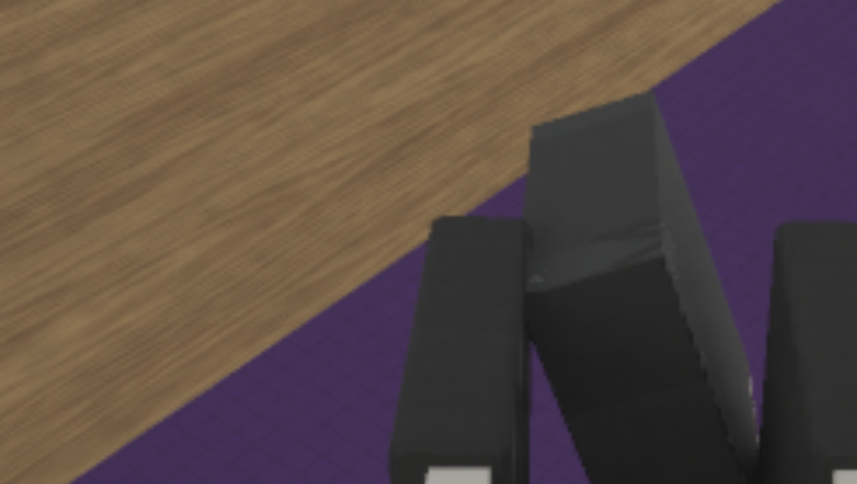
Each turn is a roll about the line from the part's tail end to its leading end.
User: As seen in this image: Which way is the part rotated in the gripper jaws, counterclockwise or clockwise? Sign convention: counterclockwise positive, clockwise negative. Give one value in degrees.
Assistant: 19.6

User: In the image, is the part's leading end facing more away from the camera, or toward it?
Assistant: away
